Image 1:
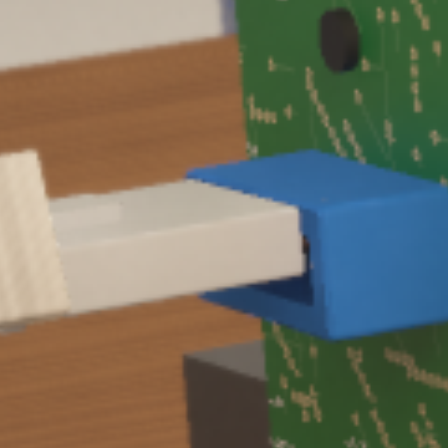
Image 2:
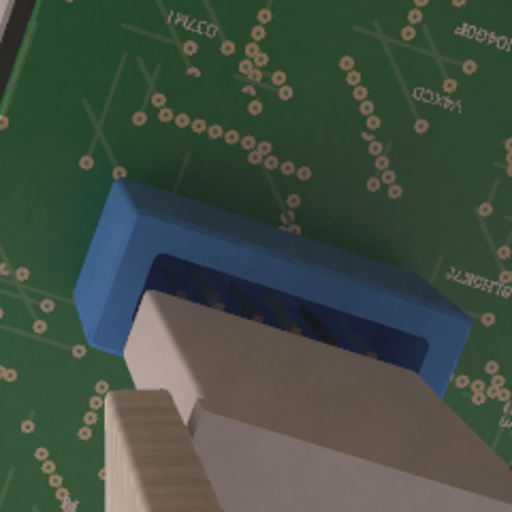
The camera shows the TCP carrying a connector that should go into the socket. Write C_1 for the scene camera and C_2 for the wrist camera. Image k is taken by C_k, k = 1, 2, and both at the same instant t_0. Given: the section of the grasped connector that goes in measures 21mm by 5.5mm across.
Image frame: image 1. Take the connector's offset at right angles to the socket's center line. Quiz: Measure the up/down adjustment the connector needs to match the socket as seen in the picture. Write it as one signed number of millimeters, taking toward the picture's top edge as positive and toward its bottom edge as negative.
-2.4 mm

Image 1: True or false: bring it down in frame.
True

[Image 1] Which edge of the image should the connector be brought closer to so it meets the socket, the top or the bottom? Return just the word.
bottom
